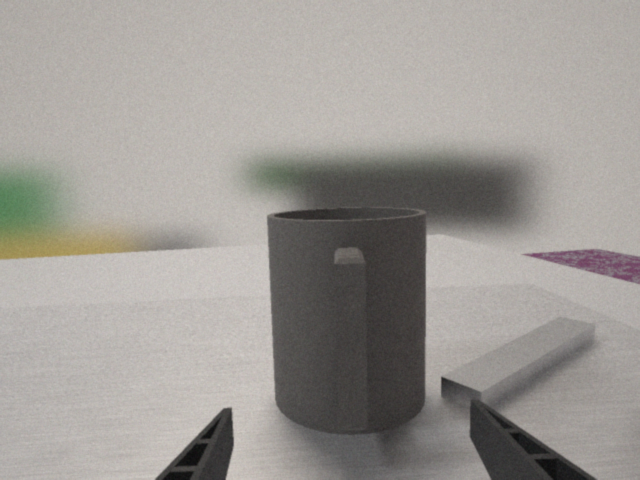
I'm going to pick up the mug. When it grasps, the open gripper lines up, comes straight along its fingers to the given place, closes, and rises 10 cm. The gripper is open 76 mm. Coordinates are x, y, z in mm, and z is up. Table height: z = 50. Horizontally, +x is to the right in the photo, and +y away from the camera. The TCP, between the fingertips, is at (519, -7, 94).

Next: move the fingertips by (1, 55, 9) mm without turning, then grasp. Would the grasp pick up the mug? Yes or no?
Yes

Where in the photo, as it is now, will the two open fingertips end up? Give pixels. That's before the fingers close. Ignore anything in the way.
(258, 337) and (430, 331)

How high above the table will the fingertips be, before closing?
53 mm
